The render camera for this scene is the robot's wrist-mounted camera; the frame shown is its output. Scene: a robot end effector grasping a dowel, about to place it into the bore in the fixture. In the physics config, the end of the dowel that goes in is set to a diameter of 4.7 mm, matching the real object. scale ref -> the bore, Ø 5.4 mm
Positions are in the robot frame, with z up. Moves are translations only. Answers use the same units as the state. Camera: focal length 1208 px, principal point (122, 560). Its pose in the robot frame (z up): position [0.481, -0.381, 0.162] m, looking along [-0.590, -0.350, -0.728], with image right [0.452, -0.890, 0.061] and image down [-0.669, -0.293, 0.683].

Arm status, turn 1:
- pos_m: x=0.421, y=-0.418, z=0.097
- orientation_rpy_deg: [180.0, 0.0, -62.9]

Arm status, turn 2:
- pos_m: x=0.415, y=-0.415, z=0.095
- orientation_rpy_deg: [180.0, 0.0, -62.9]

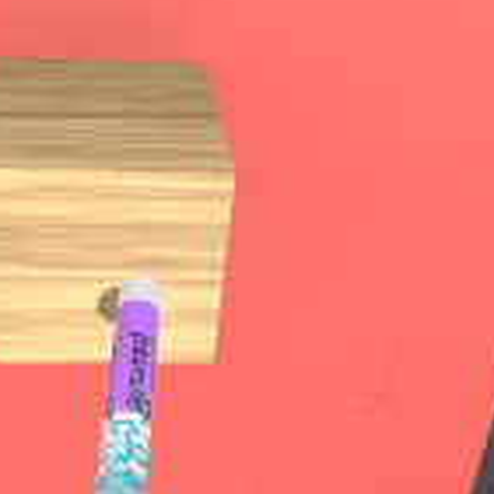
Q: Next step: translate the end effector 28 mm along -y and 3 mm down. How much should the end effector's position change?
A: x=0.000, y=-0.028, z=-0.003
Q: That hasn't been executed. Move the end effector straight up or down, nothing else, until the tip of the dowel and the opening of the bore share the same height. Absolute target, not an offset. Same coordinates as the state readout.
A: x=0.415, y=-0.415, z=0.073
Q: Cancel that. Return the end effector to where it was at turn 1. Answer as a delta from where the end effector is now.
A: x=0.006, y=-0.003, z=0.002
